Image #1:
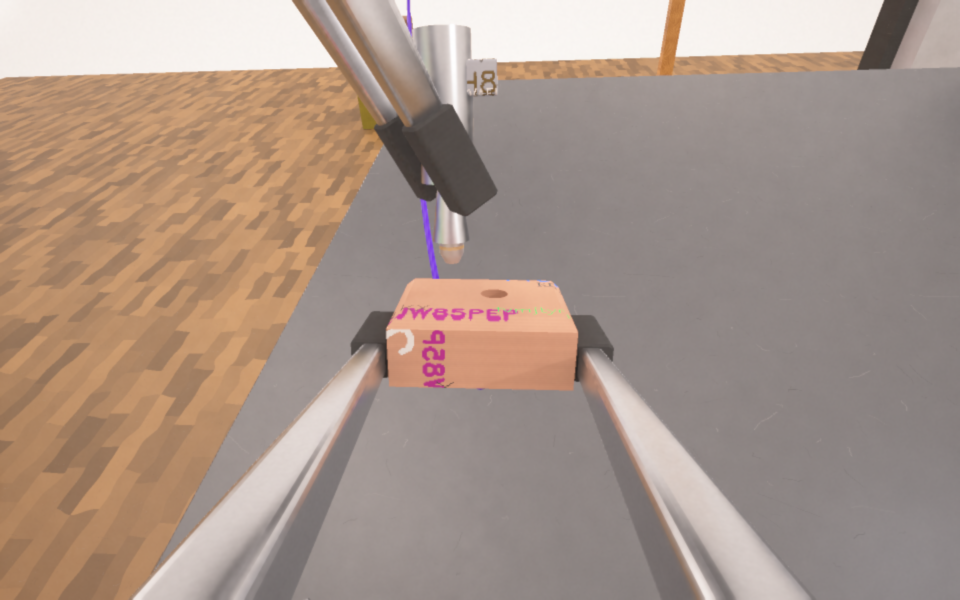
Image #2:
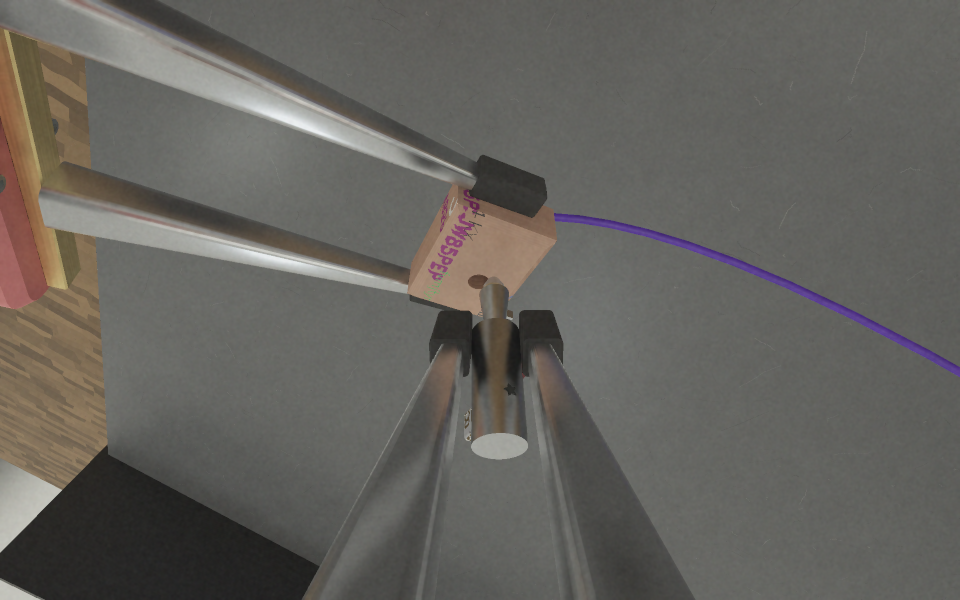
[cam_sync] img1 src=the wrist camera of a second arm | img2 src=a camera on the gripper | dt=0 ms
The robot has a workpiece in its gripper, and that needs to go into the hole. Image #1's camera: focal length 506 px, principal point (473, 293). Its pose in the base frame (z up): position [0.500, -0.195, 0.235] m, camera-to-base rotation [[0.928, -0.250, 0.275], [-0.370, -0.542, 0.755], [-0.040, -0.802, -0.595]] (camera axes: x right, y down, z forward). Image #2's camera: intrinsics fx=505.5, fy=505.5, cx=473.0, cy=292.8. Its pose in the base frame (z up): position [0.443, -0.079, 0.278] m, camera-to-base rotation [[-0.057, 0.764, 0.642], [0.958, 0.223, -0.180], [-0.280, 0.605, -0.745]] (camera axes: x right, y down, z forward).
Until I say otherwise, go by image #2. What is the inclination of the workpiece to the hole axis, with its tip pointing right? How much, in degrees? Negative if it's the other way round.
-1
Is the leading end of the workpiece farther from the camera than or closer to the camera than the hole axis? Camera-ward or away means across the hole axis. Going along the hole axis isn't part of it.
closer
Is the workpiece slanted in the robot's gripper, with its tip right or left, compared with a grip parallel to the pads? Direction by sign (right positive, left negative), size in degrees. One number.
-1
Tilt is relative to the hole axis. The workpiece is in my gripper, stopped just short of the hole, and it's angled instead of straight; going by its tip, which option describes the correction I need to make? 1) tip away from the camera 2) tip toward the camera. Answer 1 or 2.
2
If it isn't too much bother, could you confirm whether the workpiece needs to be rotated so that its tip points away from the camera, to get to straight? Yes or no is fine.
No
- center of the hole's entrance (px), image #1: (494, 293)
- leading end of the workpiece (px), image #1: (452, 262)
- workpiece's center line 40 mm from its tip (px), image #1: (443, 76)
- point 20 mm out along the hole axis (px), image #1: (496, 209)
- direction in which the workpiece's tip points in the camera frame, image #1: [0.03, 0.95, 0.32]
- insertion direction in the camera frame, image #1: [-0.01, 0.95, 0.32]
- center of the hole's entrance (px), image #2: (478, 282)
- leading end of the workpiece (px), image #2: (493, 280)
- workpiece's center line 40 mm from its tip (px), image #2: (498, 409)
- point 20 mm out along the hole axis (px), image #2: (477, 336)
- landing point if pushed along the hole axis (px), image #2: (493, 260)
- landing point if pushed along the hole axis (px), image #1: (452, 292)
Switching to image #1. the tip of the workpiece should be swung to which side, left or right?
left
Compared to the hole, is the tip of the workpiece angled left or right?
Right.
